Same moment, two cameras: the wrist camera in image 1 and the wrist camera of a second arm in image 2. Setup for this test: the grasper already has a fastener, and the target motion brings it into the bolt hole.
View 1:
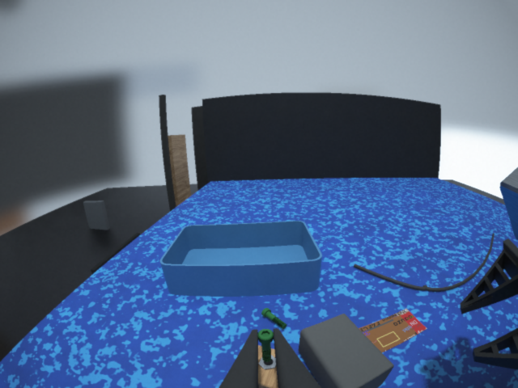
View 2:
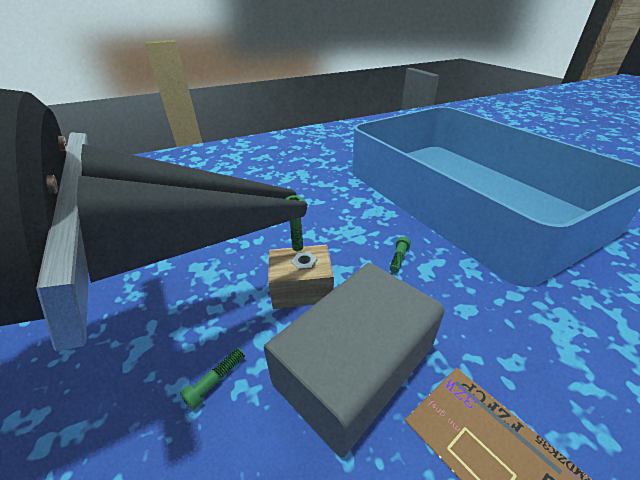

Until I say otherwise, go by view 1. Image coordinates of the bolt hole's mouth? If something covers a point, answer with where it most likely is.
[268, 361]
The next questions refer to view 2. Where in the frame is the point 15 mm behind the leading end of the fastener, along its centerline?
[295, 224]
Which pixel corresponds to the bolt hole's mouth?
[304, 259]
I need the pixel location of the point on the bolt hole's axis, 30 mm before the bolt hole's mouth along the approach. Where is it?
[301, 212]
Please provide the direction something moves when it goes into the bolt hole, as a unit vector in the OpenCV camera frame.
[0.02, 0.79, 0.62]
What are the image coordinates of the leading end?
[297, 247]
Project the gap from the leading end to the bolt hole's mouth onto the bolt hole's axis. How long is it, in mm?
9 mm
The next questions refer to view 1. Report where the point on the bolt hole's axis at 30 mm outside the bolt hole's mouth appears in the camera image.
[267, 337]
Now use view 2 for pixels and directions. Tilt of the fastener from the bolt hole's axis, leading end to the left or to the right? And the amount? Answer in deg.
0°
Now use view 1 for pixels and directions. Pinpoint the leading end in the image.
[266, 358]
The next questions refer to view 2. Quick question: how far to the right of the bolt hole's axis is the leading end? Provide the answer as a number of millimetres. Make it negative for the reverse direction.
-3
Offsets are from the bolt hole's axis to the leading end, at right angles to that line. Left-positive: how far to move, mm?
-3 mm
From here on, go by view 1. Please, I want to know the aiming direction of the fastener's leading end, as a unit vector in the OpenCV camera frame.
[0.05, 0.97, 0.26]
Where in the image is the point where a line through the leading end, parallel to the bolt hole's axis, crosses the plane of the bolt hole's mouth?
[267, 364]
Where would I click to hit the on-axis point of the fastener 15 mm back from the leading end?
[266, 346]
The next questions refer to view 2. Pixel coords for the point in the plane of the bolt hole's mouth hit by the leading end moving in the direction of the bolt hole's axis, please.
[298, 260]
